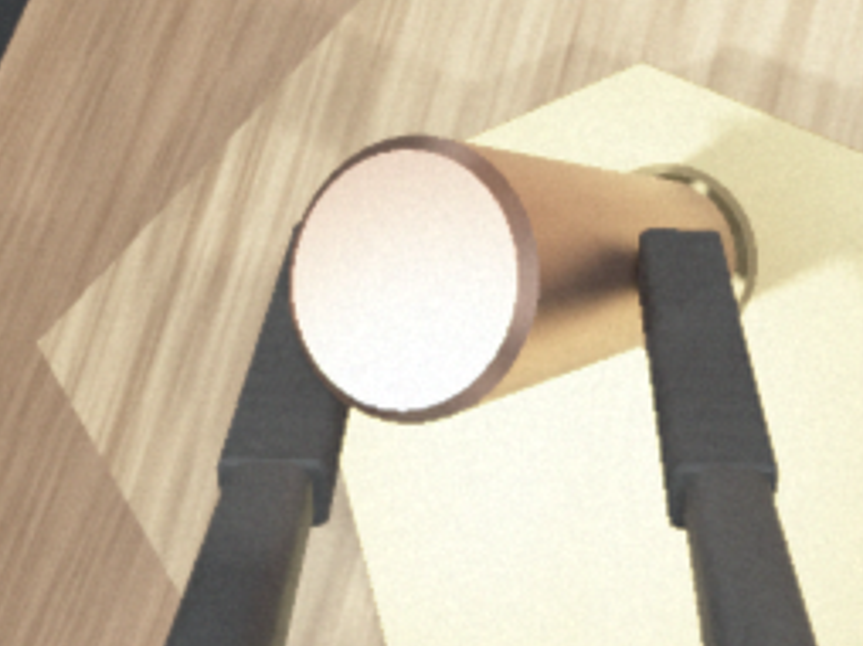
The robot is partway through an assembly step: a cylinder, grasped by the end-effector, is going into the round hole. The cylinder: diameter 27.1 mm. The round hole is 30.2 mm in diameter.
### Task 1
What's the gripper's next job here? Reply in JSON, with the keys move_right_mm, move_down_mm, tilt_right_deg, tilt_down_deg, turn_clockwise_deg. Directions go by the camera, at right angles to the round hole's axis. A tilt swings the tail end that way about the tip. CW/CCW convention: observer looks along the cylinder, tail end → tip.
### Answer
{"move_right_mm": -0.1, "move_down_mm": 0.3, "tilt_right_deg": 0, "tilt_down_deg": 0, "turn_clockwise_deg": 0}
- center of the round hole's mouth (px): x=666, y=256
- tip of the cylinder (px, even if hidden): x=663, y=255
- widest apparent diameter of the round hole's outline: 169 px
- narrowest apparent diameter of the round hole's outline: 156 px
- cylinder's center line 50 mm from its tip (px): x=580, y=261
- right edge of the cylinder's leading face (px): x=727, y=255
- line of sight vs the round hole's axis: 14°
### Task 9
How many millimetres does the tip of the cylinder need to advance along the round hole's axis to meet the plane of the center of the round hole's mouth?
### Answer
Can't tell exactly from nearly end-on: about 0 to 14 mm. A look from the side would help.
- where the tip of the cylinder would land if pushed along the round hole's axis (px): x=666, y=255
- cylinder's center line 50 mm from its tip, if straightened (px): x=579, y=263
